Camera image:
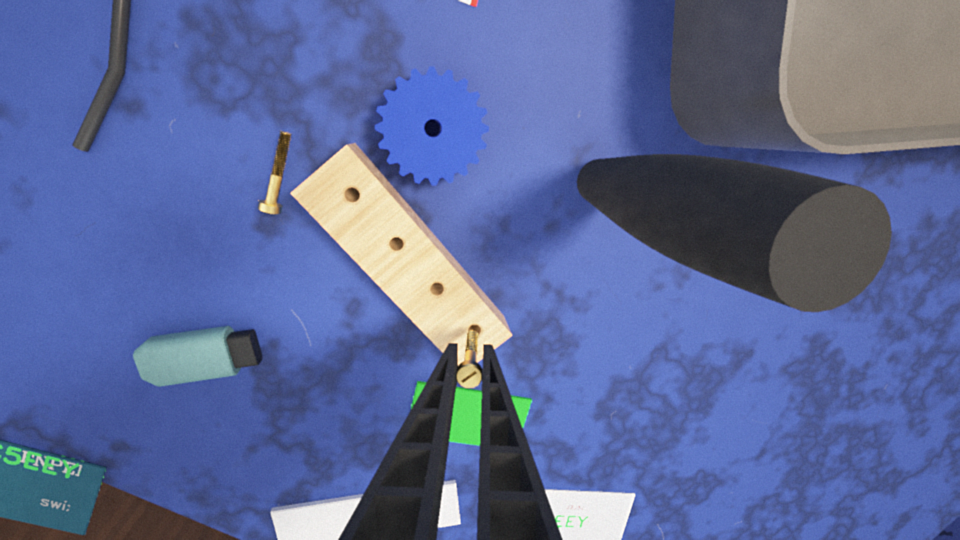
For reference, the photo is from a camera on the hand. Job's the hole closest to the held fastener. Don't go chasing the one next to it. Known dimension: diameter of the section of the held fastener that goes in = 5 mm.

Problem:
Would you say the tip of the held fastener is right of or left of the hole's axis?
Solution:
left
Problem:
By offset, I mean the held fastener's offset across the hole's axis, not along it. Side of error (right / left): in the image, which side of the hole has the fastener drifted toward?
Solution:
Left
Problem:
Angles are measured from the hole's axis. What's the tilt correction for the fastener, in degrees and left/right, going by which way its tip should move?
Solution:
8° left
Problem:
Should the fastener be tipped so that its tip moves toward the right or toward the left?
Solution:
Its tip should move toward the left.
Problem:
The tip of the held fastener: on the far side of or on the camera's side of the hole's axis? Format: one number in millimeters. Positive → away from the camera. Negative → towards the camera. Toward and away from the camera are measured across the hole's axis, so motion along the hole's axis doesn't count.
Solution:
-3.5
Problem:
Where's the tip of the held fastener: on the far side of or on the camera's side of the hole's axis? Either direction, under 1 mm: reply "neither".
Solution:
camera's side
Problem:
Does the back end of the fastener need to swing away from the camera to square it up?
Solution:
Yes
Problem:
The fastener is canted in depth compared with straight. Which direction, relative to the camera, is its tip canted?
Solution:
Away from the camera
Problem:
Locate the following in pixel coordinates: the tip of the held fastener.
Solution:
x=472, y=335
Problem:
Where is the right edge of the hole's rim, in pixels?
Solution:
x=481, y=329
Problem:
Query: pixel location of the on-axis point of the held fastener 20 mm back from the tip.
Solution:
x=470, y=357
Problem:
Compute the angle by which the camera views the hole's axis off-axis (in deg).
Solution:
26
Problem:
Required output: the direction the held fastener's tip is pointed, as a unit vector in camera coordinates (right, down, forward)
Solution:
[0.02, -0.29, 0.96]
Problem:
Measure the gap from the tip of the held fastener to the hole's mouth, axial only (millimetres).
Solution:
10.3
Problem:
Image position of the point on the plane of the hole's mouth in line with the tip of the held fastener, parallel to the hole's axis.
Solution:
x=470, y=325
